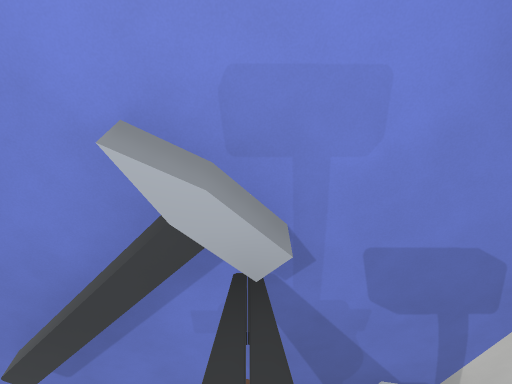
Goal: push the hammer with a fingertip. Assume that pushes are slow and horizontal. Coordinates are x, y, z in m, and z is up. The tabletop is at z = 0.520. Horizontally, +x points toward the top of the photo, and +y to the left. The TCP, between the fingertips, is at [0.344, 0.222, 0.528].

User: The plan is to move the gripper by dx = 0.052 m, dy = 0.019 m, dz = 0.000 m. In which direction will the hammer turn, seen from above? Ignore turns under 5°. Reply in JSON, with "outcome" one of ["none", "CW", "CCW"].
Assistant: {"outcome": "CCW"}

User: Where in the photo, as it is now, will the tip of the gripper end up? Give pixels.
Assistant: [197, 186]

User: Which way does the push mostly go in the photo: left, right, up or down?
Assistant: up
